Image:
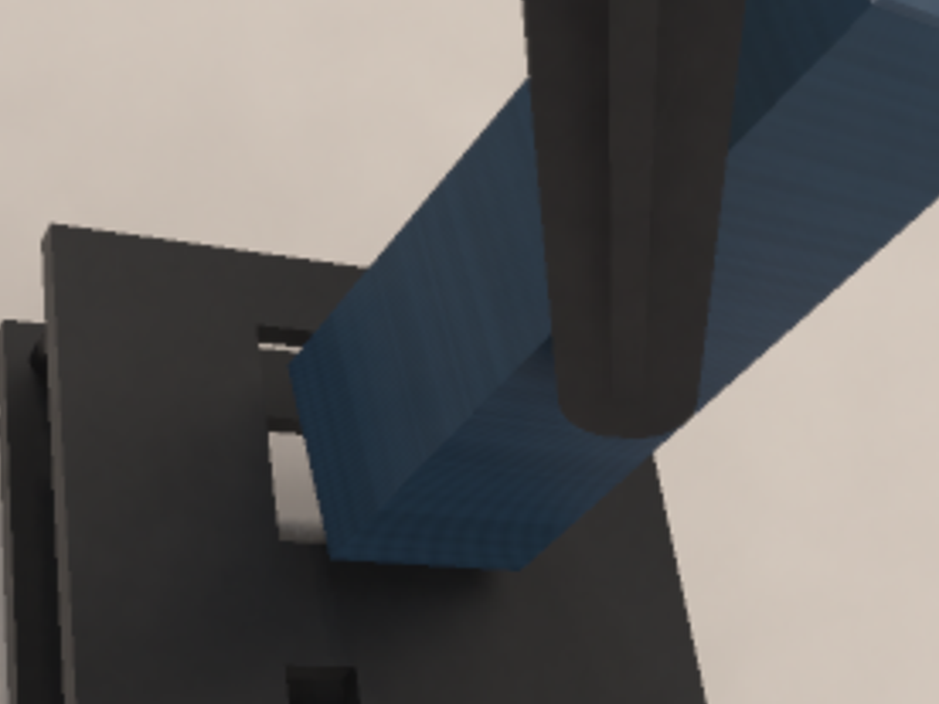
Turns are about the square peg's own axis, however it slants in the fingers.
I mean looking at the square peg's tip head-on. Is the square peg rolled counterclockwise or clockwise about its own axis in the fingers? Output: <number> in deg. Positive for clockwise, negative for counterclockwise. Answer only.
15
